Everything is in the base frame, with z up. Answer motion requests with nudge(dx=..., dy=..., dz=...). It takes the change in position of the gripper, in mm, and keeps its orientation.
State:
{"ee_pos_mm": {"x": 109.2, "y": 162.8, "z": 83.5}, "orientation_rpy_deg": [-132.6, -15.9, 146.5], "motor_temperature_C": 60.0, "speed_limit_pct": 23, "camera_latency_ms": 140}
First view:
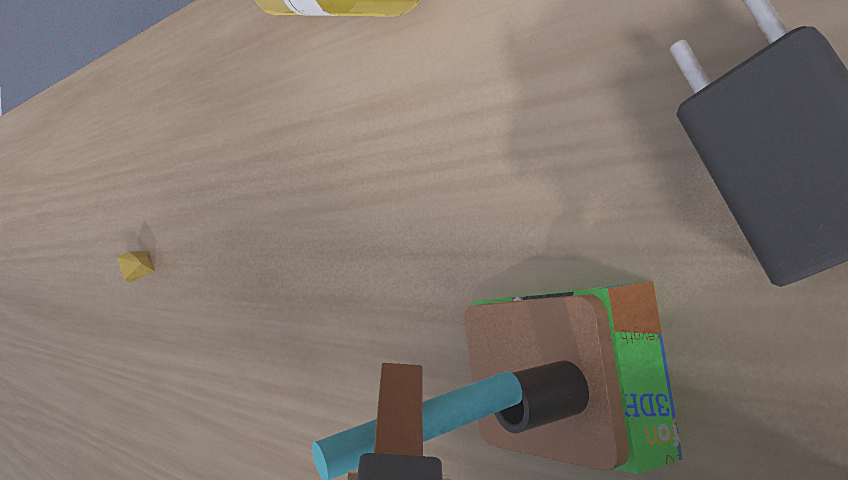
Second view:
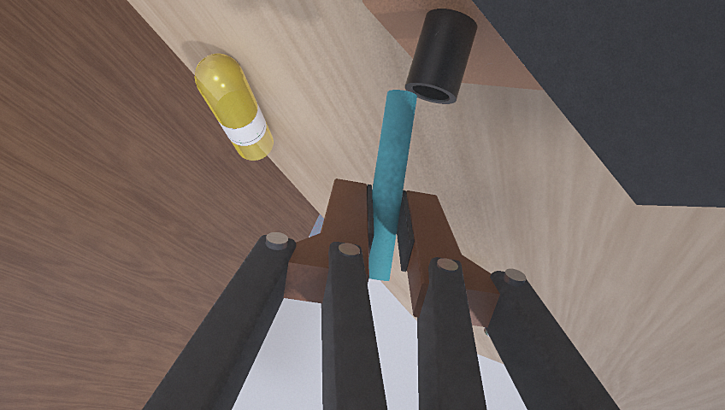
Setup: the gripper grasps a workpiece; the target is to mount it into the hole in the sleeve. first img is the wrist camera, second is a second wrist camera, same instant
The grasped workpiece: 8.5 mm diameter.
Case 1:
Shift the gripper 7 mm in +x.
nudge(dx=7.0, dy=0.0, dz=0.0)
